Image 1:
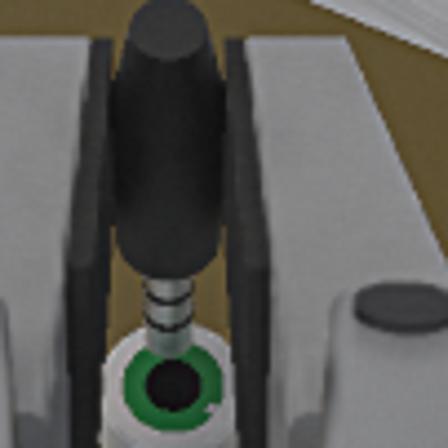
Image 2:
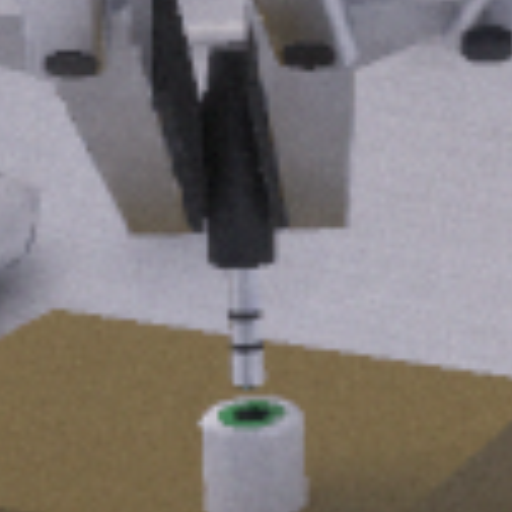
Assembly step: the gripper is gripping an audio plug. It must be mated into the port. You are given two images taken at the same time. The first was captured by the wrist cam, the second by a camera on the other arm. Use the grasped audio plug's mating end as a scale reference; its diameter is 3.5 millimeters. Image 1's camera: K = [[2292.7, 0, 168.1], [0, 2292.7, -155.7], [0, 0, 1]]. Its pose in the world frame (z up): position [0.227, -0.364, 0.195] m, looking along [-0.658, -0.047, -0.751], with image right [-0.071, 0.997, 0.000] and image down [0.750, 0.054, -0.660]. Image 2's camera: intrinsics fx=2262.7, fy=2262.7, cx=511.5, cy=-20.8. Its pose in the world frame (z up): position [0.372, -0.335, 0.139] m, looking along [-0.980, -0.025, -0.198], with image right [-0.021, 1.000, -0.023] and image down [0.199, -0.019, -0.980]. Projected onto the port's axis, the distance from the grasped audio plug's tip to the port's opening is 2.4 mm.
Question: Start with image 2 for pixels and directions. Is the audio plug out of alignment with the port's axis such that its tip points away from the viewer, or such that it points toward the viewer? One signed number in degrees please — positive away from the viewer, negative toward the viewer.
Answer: 0
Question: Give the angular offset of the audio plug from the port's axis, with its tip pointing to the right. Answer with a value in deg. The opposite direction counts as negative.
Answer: 0
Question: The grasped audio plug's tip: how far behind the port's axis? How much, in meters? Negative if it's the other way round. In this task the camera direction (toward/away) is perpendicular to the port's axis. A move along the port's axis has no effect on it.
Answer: 0.002
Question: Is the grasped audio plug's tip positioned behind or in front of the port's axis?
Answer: behind
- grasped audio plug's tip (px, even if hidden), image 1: (168, 340)
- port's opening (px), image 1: (173, 385)
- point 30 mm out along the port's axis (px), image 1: (174, 148)
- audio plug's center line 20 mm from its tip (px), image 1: (168, 185)
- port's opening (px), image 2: (251, 414)
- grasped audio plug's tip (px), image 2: (248, 385)
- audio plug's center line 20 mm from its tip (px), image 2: (240, 204)
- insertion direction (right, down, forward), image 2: [0.02, 0.98, 0.20]
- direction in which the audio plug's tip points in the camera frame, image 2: [0.02, 0.98, 0.20]
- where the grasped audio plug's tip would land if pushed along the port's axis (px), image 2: (249, 406)
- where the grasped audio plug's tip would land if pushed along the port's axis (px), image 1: (168, 356)
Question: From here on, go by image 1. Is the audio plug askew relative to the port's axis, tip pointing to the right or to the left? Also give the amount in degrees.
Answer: 0 degrees
